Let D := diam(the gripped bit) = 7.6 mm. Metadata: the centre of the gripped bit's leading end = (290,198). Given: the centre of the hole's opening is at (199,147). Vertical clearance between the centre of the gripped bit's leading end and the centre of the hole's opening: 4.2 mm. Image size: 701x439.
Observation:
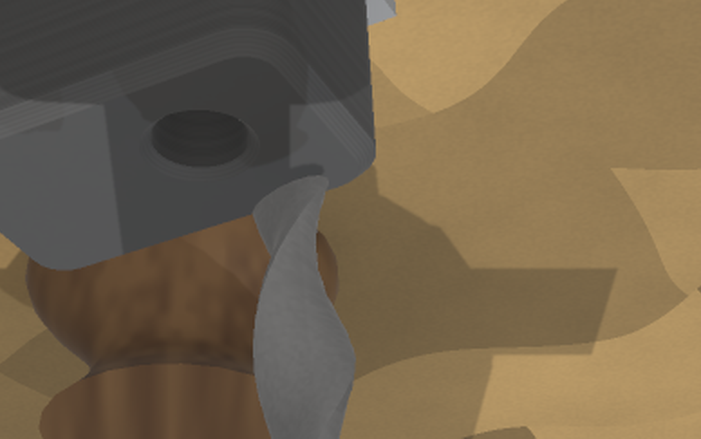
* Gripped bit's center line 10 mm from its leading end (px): (299,299)
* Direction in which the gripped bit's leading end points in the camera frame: [-0.05, -0.63, 0.78]
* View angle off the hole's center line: 54.1 deg
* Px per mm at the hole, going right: 12.0
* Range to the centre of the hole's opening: 13.1 cm
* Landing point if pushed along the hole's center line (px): (289,156)
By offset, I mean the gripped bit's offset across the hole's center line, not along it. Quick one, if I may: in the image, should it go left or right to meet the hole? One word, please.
left
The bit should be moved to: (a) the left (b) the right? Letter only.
a
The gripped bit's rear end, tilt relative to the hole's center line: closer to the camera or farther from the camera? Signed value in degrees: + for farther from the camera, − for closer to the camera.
-5.8
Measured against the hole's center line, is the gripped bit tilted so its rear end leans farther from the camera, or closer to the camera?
Closer
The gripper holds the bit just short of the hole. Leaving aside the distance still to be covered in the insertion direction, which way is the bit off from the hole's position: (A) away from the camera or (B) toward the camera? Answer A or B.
A
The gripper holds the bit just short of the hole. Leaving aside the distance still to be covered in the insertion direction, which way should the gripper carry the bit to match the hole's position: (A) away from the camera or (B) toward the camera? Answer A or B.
B
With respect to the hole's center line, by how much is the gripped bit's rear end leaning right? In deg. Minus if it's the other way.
2.8
